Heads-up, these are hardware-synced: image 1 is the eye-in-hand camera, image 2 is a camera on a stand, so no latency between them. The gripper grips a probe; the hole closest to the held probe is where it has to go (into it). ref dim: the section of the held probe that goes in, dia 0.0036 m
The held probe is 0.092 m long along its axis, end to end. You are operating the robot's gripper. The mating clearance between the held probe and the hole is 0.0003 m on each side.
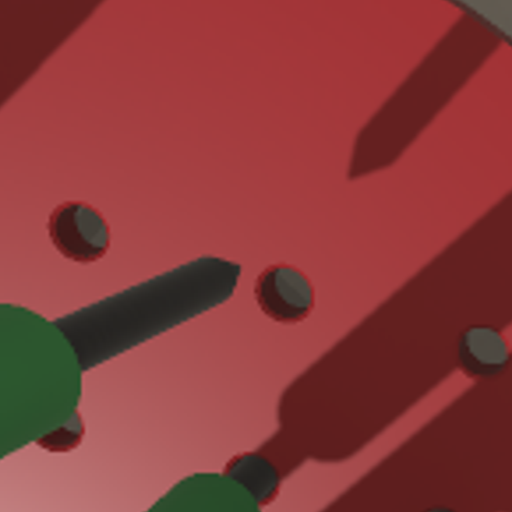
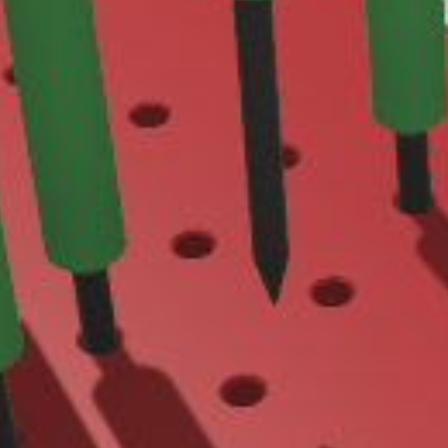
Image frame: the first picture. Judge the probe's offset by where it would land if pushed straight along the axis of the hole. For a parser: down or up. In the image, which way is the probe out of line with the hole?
up
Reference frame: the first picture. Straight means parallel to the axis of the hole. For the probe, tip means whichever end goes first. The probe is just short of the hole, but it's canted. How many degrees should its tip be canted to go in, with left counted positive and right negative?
+6°
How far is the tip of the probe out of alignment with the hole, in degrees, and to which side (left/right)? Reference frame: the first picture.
6 degrees, right
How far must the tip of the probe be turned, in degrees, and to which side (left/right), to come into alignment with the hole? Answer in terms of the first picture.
6 degrees, left
